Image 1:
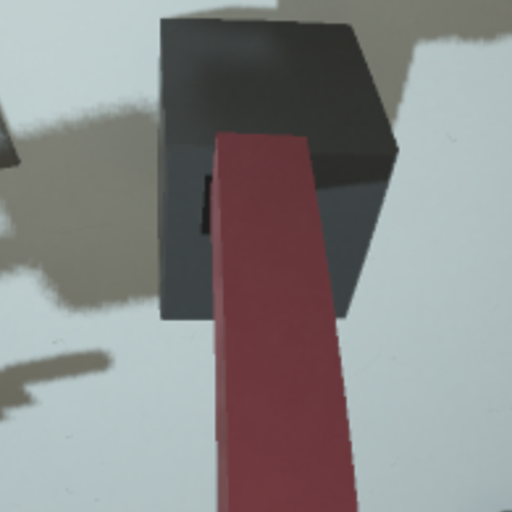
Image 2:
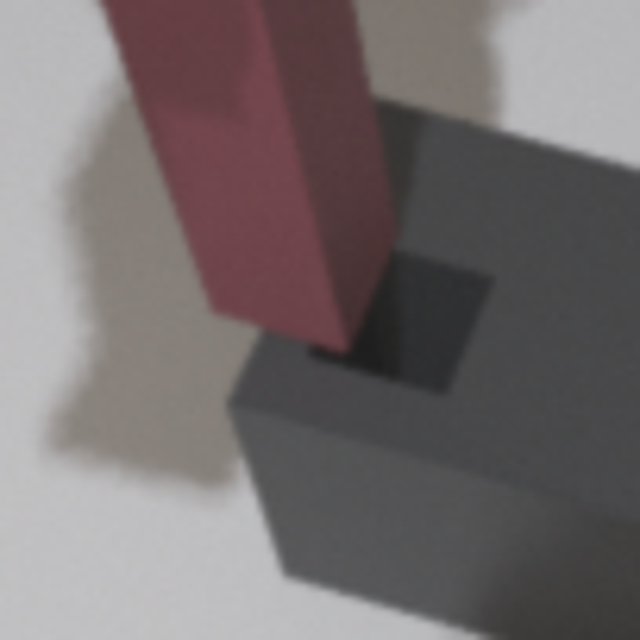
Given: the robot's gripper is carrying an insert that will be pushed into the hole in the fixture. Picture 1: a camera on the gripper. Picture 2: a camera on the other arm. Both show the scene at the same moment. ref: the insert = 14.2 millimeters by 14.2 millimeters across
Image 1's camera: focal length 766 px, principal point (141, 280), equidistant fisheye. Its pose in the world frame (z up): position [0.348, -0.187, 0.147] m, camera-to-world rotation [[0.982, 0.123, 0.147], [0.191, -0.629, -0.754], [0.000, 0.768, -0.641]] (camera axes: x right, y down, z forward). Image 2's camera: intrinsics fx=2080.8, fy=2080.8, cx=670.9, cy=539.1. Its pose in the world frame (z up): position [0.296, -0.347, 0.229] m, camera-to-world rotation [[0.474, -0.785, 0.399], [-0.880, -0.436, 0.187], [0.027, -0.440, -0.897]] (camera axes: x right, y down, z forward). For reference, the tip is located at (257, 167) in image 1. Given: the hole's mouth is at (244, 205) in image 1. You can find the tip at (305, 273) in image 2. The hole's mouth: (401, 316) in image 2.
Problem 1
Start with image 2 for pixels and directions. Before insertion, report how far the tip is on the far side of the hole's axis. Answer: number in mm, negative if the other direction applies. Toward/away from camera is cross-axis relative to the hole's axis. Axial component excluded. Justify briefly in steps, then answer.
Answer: Image 2: tip at (305, 273), hole at (401, 316)
Image 1: tip at (257, 167), hole at (244, 205)
Let g be the gap along the axis, d the offset away from image 2's camera, and s the offset to the right in image 2
s ≈ -8.4 mm
In image 2 it looks 5.6 mm out along the axis: 0.54 g + 0.84 d + 0.03 s = 5.6
In image 1 it looks -5.9 mm out along the axis: 0.71 g - 0.24 d + 0.67 s = -5.9
Solving: g = 1.6 mm, d = 5.9 mm
Final answer: +5.9

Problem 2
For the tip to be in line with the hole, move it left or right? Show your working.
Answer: Tip at (305, 273), hole at (401, 316)
Gap along the axis ≈ 1.6 mm
Pushed straight in, it lands at (308, 282)
Its miss has a component of 85.3 px left
Scale that way ≈ 10.12 px/mm
Offset = 85.3 / 10.12 = 8.4 mm
Final answer: right

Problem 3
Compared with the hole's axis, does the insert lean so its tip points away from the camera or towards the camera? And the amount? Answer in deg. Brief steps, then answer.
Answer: If it were straight, the insert would be seen about 34° from end-on
It's seen about 32° from end-on
Its back end leans 34 - 32 = 2° towards the camera, so its tip points away from the camera
Final answer: 2 degrees away

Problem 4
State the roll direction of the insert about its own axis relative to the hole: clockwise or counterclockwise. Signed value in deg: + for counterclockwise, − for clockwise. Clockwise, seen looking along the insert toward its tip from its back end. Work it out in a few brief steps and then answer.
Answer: Across its tip, its midline runs from (239, 254) to (373, 292)
Matched to the hole, that would run from (239, 254) to (373, 292)
So it's rolled about 0°
Final answer: 0
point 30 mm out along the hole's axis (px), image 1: (262, 348)
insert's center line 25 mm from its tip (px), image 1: (267, 287)
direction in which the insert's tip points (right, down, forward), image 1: [0.04, -0.77, 0.64]
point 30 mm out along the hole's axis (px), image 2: (370, 130)
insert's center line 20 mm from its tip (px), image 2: (274, 158)
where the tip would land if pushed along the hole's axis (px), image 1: (255, 161)
